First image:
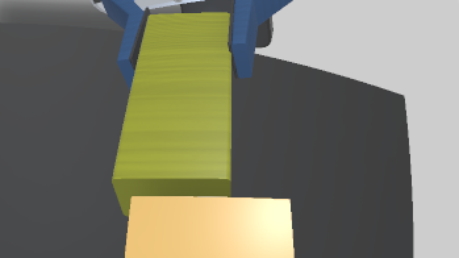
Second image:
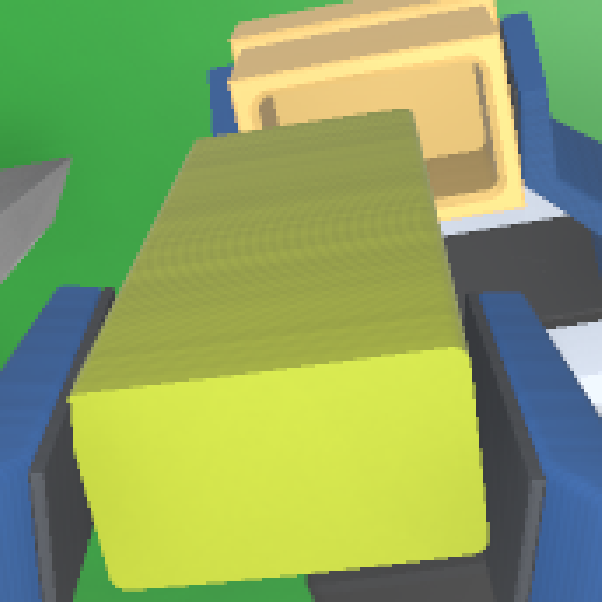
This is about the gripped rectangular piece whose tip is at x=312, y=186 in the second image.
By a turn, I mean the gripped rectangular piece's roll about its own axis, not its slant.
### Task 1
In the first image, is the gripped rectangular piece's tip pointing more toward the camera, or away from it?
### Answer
Toward

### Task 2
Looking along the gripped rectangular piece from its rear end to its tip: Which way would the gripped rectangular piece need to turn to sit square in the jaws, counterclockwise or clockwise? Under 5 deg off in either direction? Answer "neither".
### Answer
Clockwise
